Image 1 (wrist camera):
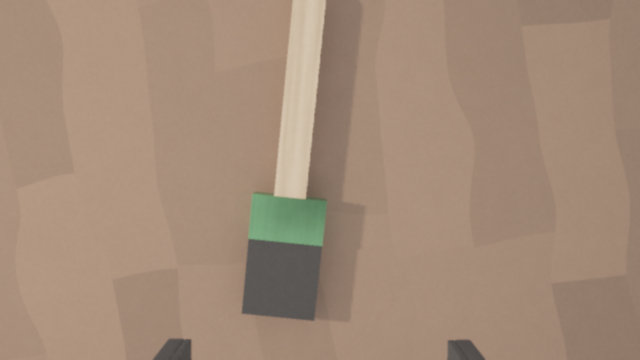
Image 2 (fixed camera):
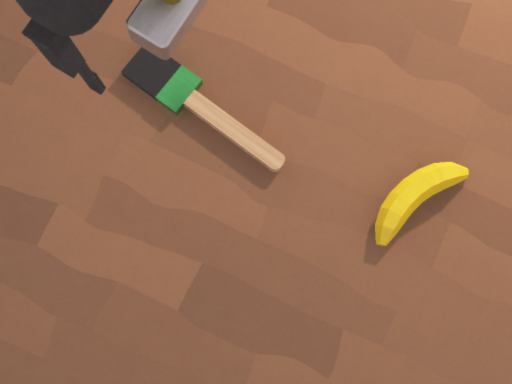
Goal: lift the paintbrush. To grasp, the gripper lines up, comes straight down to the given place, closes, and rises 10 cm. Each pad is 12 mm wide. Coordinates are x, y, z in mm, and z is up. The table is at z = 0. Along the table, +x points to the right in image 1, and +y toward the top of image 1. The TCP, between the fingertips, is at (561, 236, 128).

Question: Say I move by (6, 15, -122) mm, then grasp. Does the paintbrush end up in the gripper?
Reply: No.

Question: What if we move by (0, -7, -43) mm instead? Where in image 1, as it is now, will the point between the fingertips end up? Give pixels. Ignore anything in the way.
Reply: (319, 322)
